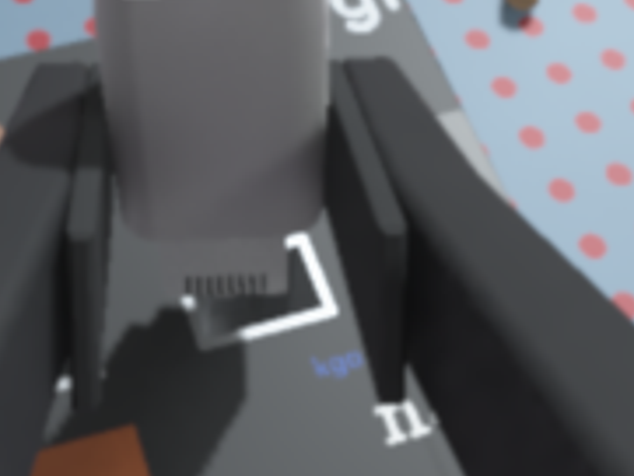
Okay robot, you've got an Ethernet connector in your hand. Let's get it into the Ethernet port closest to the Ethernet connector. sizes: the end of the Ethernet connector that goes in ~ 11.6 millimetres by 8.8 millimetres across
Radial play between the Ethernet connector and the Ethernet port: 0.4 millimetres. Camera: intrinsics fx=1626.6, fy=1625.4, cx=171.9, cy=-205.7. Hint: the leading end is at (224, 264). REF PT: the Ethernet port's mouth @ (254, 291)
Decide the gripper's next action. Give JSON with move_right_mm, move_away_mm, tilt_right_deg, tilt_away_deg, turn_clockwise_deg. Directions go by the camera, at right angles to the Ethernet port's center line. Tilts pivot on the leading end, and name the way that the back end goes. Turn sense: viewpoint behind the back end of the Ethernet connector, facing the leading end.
{"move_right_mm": 3.2, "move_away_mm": 1.4, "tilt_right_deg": 5, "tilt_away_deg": 1, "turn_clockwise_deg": -16}
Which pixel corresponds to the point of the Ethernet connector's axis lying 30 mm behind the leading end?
(215, 80)
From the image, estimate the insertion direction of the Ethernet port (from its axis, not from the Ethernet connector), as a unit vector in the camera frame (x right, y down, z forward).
[-0.04, 0.72, 0.70]
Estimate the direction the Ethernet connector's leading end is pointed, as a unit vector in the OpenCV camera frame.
[0.05, 0.71, 0.70]
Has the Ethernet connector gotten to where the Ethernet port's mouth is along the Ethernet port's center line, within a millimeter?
No
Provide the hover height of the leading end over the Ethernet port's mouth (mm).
6.5 mm
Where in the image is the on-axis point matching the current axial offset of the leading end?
(259, 256)
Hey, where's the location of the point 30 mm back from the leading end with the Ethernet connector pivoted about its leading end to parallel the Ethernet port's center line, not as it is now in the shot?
(247, 78)
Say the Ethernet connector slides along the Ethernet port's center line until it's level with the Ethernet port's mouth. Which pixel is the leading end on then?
(220, 298)
